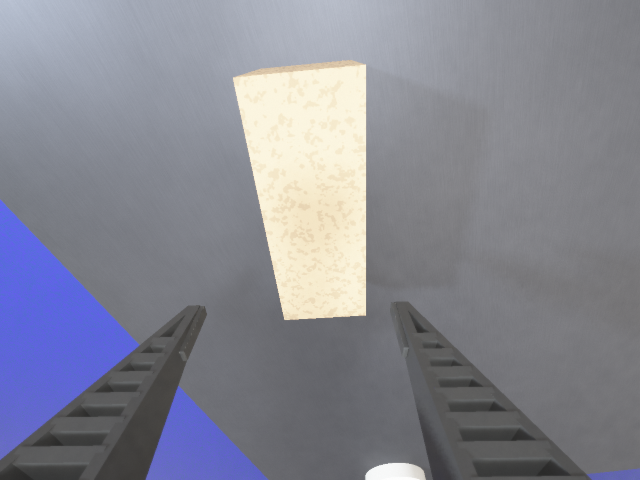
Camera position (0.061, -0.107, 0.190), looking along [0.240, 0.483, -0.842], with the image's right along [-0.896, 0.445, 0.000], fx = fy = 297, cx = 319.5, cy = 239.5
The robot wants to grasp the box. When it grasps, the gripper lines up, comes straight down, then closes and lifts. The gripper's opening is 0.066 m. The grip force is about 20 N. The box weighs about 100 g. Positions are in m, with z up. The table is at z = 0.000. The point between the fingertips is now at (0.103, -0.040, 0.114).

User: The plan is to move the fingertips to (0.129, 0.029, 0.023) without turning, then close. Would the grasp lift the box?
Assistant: No.

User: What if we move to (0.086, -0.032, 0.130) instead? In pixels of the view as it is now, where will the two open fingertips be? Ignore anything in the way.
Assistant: (249, 347) and (460, 344)

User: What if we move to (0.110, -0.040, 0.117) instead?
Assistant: (188, 321) and (373, 318)

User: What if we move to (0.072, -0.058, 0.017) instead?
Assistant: (283, 151) and (396, 148)

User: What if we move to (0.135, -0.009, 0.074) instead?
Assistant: (218, 311) and (338, 308)

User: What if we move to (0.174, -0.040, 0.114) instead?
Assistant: (68, 364) and (225, 361)

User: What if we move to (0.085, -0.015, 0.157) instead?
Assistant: (267, 471) and (519, 469)

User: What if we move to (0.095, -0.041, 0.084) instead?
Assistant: (241, 253) and (393, 250)

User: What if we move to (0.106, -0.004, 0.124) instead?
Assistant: (250, 391) and (419, 388)
